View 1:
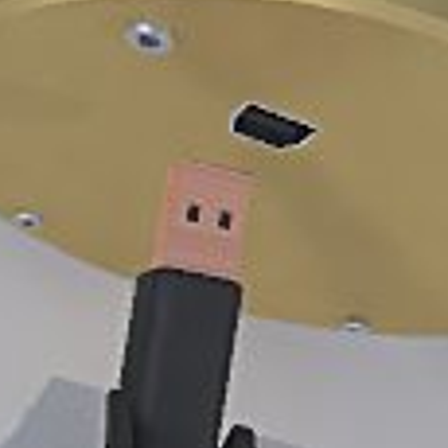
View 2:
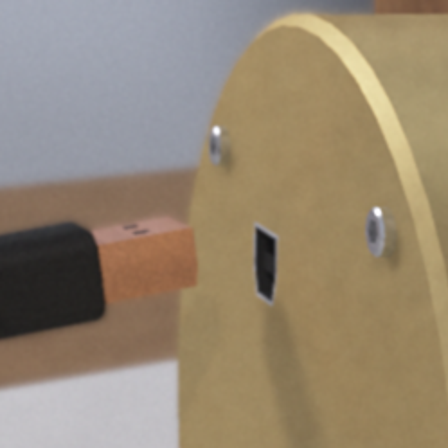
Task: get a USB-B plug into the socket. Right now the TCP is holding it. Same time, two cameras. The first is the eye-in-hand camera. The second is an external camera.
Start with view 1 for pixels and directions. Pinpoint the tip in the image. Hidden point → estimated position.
x=206, y=170
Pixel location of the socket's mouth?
x=270, y=128
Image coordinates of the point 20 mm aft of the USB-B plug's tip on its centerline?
x=177, y=352
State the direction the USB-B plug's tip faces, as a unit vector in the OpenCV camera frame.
[0.16, -0.99, 0.03]
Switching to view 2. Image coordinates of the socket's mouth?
x=265, y=264
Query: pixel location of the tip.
x=185, y=251
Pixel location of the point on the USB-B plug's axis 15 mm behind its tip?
x=65, y=274
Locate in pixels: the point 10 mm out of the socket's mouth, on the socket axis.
x=180, y=264
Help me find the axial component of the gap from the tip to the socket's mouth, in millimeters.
7.8
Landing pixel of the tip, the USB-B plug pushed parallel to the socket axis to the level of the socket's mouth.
x=249, y=251
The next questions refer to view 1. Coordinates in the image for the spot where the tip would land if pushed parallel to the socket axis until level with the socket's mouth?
x=220, y=108
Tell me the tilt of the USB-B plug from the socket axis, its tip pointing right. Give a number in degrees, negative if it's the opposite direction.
-3.5
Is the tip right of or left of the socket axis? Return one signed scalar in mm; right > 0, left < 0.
-5.9
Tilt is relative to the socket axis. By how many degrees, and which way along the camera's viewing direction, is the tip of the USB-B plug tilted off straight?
10.6° toward the camera
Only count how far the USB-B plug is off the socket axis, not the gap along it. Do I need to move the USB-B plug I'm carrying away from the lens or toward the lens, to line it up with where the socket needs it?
I need to move it away from the lens.
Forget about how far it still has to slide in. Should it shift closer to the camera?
No
